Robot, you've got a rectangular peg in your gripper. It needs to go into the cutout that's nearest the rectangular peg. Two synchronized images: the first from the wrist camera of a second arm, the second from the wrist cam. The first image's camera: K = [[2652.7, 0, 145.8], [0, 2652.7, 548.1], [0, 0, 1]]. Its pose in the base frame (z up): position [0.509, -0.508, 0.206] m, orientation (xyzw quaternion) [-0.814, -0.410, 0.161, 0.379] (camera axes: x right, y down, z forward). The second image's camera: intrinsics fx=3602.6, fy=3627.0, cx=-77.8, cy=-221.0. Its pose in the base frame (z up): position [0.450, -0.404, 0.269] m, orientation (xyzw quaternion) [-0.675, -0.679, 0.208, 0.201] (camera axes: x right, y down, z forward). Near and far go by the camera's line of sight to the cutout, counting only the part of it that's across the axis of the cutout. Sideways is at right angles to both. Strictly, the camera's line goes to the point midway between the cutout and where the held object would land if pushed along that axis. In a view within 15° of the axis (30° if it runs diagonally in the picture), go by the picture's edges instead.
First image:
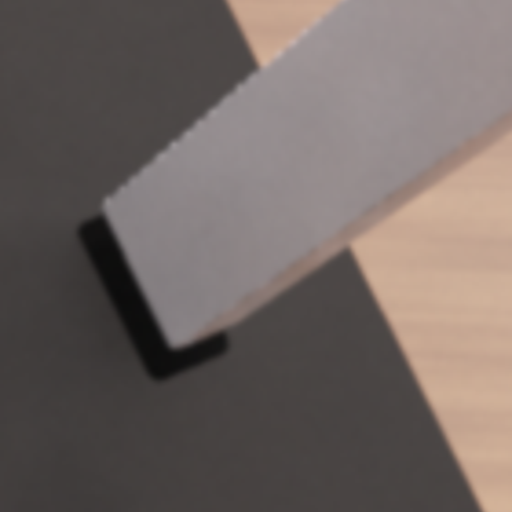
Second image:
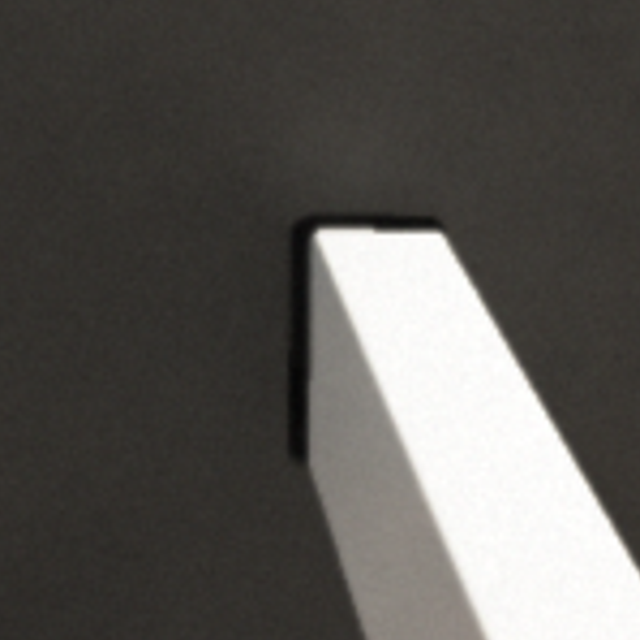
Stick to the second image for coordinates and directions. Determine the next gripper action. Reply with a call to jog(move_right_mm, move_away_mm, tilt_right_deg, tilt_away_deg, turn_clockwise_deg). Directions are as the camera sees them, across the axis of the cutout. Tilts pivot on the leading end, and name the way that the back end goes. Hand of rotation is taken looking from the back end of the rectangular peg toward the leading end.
jog(-0.3, 0.8, 0, 0, 0)
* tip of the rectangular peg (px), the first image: (167, 266)
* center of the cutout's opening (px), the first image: (154, 288)
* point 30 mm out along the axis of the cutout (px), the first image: (308, 169)
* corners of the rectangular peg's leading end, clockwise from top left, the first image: (104, 212), (163, 188), (229, 320), (170, 345)
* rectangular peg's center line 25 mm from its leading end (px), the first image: (296, 167)
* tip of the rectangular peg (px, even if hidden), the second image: (373, 347)
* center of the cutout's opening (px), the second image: (367, 346)
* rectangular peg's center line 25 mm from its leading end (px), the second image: (424, 464)
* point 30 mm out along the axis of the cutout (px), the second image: (429, 485)
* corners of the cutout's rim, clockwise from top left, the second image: (290, 214), (447, 215), (443, 477), (287, 476)
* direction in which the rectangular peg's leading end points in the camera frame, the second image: [0.01, -0.09, 1.00]
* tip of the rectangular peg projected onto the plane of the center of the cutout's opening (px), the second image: (366, 332)
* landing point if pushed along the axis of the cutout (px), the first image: (149, 280)
